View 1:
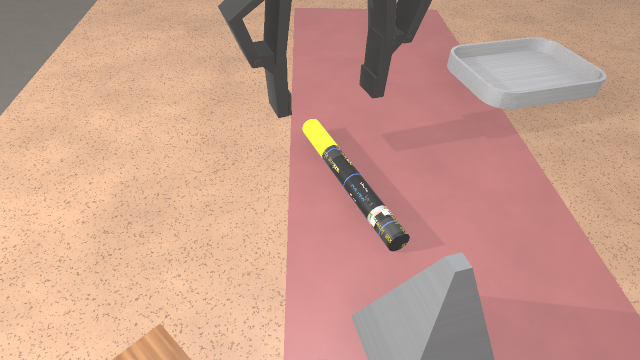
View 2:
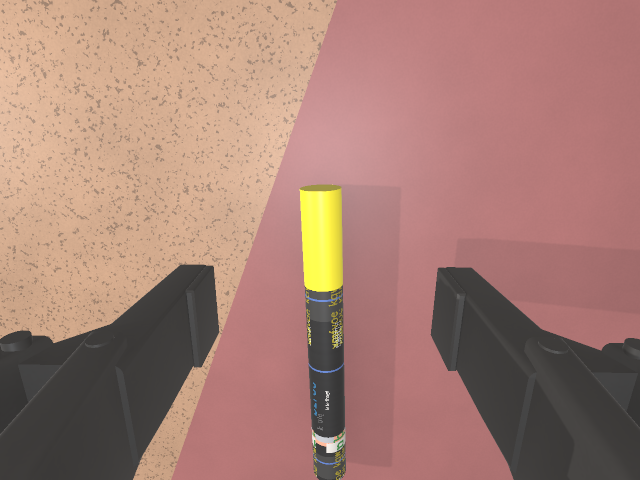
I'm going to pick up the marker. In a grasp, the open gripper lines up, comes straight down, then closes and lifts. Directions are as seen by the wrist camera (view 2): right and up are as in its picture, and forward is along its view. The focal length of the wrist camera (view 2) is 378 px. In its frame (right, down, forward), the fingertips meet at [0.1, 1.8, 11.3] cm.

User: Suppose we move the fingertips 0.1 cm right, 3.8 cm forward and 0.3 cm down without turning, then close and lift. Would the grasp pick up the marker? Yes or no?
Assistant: No

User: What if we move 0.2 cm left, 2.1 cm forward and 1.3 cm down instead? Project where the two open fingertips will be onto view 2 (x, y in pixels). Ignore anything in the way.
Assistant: [227, 326] and [410, 329]

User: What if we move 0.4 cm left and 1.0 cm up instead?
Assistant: [204, 267] and [420, 269]

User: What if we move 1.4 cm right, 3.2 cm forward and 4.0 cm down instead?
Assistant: [276, 389] and [444, 391]

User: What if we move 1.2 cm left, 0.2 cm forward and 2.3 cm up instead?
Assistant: [181, 222] and [393, 224]

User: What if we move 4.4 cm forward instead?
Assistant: [245, 282] and [401, 284]

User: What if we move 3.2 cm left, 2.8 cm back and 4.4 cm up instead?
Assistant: [39, 124] and [327, 125]

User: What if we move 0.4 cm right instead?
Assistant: [229, 299] and [445, 301]
